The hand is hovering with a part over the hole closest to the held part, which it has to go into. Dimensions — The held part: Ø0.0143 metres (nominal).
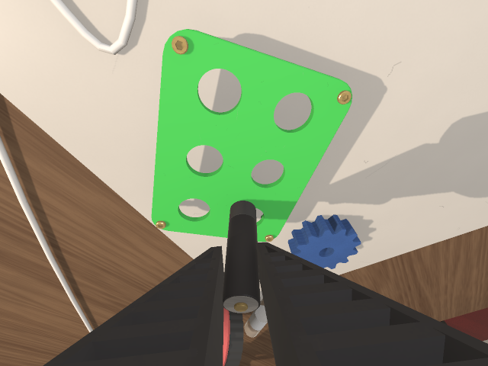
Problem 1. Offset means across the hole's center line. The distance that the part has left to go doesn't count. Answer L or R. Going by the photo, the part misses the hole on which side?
L

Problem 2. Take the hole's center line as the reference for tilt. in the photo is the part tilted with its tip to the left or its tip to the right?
right

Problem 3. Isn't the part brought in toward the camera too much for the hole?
Yes
